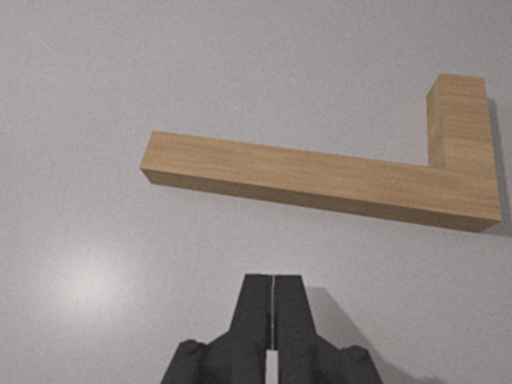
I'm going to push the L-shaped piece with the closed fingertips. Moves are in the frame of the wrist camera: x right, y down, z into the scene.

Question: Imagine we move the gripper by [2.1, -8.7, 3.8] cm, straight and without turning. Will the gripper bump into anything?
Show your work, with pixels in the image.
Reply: Path of the gripper's tip: [272, 291] to [309, 98]
Height above the table: 1.0 cm to 1.0 cm
After 3.6 cm, a finger hits the L-shaped piece at [313, 193].
Answer: Yes

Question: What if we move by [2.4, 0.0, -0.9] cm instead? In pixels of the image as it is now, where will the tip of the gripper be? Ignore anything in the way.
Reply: [338, 298]

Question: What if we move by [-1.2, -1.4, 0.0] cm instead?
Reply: [243, 257]

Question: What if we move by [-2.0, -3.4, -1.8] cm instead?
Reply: [216, 206]

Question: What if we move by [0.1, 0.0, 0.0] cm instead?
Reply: [275, 291]

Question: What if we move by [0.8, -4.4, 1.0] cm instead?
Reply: [290, 181]
